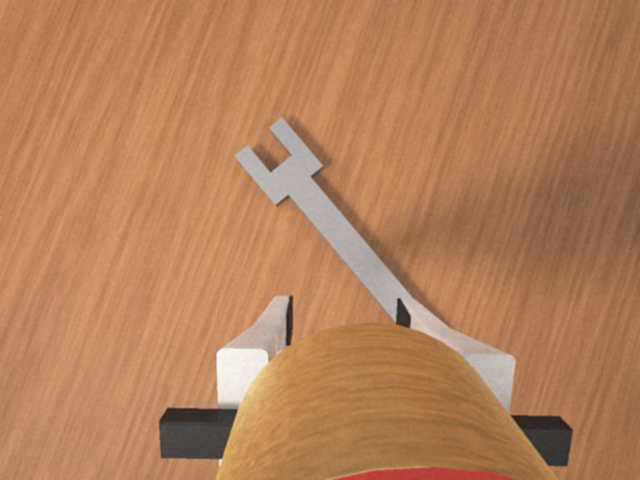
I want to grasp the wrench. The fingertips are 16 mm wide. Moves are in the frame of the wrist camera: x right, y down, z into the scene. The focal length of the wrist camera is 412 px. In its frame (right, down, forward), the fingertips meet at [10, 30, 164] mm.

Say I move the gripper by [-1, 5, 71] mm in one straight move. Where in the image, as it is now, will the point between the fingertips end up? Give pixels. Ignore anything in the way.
[336, 301]

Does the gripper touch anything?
Yes
